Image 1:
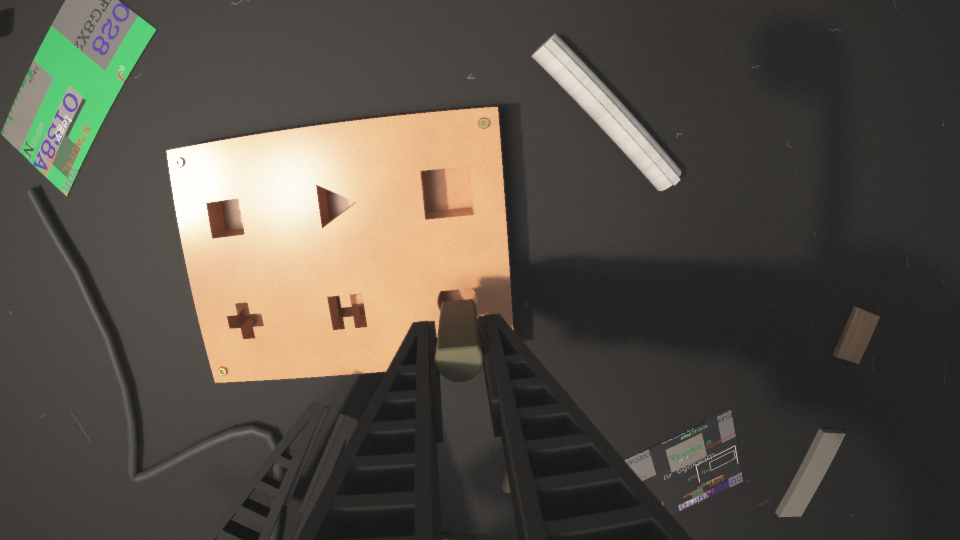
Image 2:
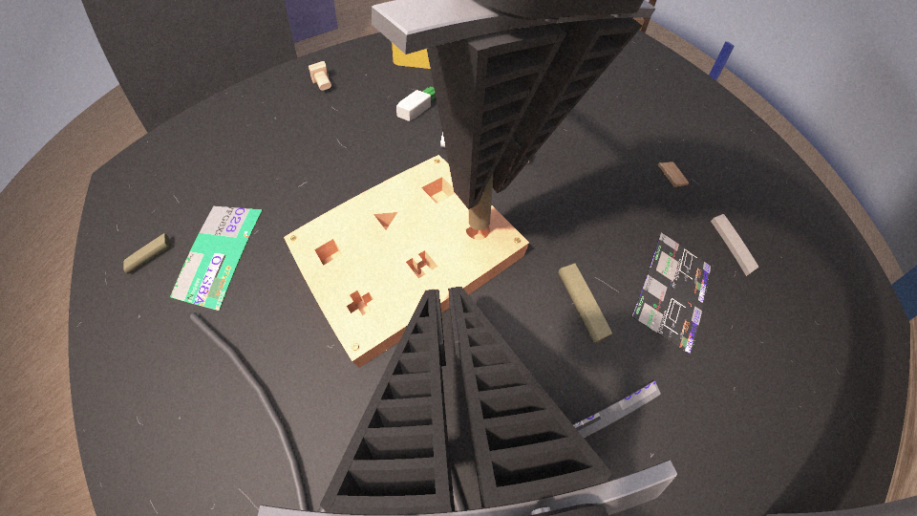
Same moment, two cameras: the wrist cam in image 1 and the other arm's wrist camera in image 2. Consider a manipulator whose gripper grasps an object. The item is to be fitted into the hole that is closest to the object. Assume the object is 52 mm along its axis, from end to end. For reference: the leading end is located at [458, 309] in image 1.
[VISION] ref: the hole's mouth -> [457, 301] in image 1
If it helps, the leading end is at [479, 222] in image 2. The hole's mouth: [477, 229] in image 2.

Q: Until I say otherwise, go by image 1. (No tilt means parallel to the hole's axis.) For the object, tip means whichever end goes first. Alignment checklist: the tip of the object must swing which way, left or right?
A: left
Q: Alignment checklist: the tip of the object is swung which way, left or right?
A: right
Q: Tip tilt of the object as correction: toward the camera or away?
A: As correction, the tip should be tilted 5° toward the camera.
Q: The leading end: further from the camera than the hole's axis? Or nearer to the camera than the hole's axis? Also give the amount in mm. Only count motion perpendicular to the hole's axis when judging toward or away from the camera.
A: Further, 0.3 mm
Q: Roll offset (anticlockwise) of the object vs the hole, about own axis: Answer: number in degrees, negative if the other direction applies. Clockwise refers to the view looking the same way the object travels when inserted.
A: 0
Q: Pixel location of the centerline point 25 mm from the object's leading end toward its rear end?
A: [458, 330]
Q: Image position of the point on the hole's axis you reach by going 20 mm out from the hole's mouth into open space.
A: [459, 320]
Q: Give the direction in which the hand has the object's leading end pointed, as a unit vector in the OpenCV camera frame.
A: [-0.04, -0.20, 0.98]
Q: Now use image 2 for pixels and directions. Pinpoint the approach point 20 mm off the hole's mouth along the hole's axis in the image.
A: [481, 209]
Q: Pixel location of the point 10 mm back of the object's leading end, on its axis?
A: [479, 211]
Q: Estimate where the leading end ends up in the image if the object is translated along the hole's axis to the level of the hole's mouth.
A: [478, 230]
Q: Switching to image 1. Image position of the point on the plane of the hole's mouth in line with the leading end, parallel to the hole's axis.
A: [457, 302]
